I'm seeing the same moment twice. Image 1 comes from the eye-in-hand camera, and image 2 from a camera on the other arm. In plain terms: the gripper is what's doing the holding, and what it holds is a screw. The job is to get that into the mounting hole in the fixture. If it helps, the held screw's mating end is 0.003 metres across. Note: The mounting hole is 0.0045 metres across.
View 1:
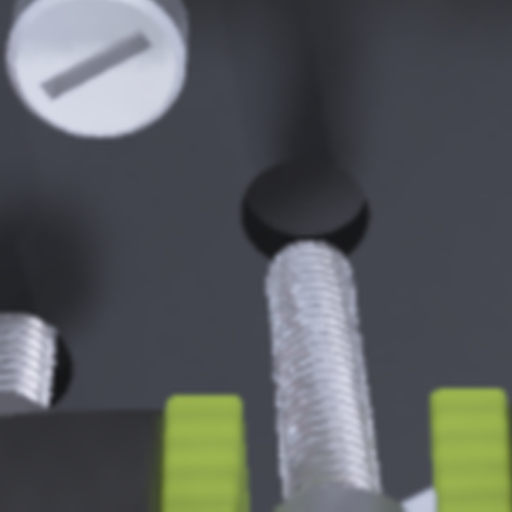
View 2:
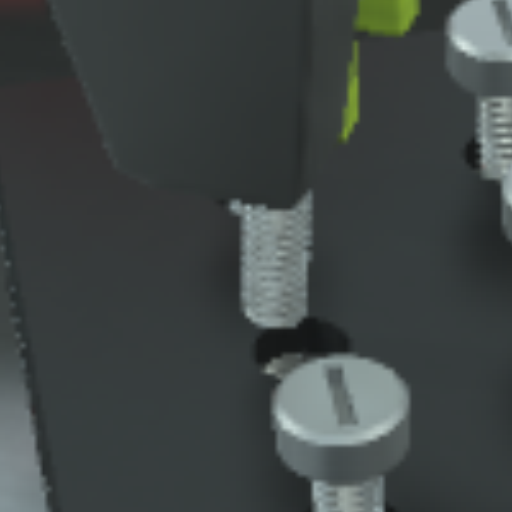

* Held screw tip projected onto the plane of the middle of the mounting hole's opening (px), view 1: (309, 240)

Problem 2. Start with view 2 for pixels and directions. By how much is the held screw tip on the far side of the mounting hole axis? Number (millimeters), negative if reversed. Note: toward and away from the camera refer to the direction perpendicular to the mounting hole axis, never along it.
0

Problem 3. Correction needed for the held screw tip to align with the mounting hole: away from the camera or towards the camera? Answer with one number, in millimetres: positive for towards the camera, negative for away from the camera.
0
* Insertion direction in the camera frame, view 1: [0.07, -0.37, 0.93]
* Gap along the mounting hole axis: 2 mm
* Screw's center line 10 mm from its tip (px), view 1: (325, 435)
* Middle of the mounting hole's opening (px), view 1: (304, 214)
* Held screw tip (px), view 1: (309, 277)
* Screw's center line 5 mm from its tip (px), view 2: (275, 226)
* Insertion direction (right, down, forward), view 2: [-0.02, 0.68, 0.73]
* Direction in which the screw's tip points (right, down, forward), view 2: [-0.09, 0.62, 0.78]

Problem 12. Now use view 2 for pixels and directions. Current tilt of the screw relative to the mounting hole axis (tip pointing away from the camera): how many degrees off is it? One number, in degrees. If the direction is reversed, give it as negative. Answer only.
5

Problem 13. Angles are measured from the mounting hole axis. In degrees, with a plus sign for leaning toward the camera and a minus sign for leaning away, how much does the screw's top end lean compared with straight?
+5°
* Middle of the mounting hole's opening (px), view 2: (302, 349)
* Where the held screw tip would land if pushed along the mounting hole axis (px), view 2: (279, 346)
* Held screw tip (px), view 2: (275, 308)

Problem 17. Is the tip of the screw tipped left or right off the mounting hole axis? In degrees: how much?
Left, 4°

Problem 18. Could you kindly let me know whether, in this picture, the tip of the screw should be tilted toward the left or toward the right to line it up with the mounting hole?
The tip should be tilted toward the right.
